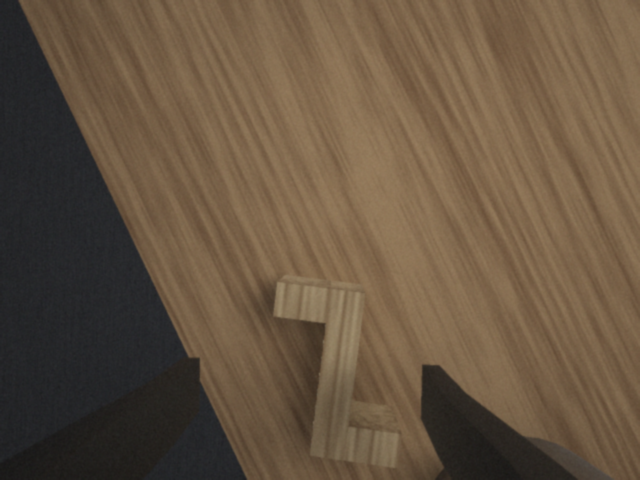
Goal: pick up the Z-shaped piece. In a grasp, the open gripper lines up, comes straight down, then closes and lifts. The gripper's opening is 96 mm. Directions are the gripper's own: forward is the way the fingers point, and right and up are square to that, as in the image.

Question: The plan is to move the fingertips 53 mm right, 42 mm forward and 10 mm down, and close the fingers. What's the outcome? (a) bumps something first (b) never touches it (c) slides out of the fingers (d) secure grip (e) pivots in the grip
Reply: a

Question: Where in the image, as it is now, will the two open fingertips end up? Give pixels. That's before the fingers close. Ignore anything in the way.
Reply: [322, 374] and [502, 379]
